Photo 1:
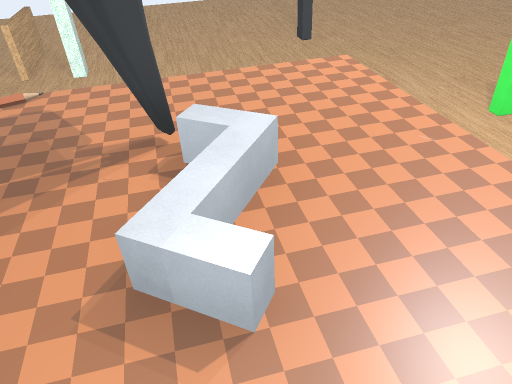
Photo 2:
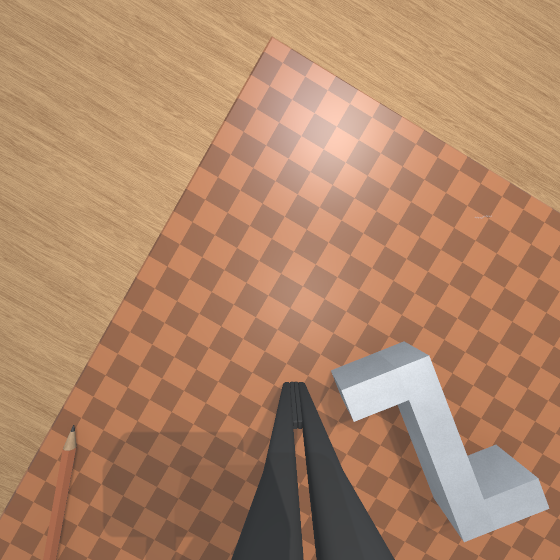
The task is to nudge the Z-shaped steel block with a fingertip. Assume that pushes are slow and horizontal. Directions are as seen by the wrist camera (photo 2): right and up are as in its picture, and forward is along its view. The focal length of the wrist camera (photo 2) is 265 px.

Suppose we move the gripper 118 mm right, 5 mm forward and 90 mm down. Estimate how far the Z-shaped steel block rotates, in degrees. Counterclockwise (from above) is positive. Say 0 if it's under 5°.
10

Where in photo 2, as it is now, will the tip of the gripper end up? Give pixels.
[472, 518]

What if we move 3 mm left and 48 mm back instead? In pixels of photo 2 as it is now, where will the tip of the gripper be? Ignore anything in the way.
[291, 426]

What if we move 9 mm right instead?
[308, 384]
